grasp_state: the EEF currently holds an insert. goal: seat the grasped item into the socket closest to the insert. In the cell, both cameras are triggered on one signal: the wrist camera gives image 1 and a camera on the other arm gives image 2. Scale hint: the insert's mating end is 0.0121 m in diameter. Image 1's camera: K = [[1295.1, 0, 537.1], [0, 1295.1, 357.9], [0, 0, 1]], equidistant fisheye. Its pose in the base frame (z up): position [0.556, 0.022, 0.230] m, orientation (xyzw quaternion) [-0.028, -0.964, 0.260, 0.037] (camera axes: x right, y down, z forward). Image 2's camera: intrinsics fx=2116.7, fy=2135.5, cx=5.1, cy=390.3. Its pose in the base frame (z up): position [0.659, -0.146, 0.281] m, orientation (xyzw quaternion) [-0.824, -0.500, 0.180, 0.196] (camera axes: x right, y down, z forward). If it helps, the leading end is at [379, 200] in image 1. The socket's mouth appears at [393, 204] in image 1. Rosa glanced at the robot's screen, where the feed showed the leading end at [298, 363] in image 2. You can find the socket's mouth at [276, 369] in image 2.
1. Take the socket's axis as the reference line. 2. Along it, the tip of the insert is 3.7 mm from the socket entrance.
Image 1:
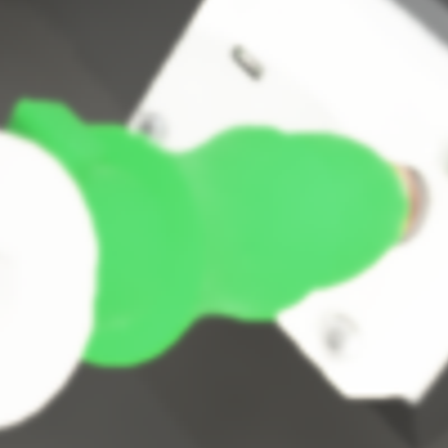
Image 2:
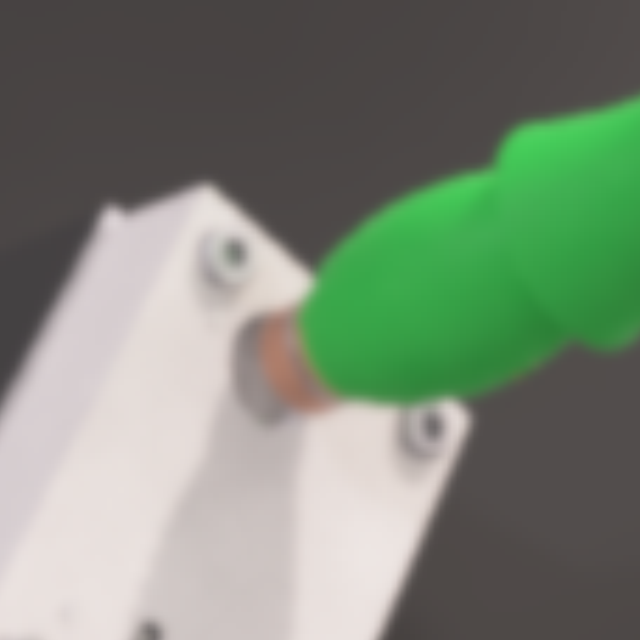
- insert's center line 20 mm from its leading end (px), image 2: [447, 294]

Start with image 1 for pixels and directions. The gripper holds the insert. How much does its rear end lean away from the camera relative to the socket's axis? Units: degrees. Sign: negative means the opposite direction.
-11

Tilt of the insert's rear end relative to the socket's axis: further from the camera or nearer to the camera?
nearer
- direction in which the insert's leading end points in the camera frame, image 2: [-0.63, 0.32, 0.71]
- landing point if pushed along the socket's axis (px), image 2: [276, 369]
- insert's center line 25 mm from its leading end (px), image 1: [293, 214]
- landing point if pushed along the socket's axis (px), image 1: [394, 203]
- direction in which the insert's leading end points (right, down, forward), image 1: [0.29, -0.18, 0.94]
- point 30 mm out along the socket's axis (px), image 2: [476, 317]
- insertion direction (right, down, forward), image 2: [-0.52, 0.16, 0.84]

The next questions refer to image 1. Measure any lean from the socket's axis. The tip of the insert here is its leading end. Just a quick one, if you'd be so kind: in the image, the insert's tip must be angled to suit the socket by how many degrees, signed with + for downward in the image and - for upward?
+8°

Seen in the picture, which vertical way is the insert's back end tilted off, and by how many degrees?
Down, 8°
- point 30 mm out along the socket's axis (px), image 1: [257, 178]
